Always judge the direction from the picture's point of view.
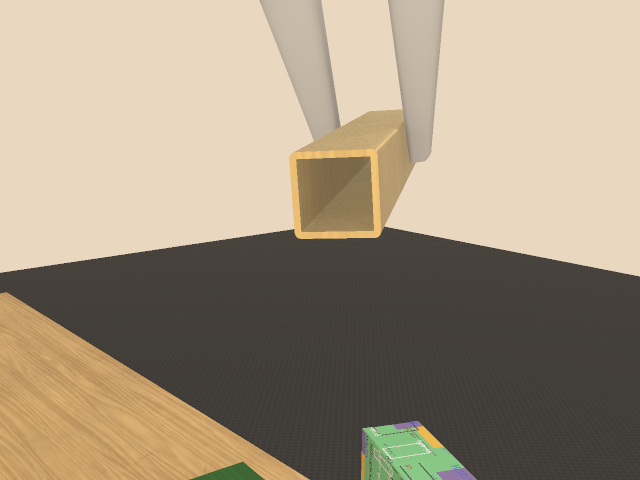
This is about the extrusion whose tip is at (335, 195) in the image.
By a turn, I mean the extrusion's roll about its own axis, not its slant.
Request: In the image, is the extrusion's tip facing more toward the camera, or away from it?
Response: Toward
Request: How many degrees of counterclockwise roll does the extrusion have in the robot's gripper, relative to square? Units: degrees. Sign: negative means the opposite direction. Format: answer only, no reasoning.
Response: -6
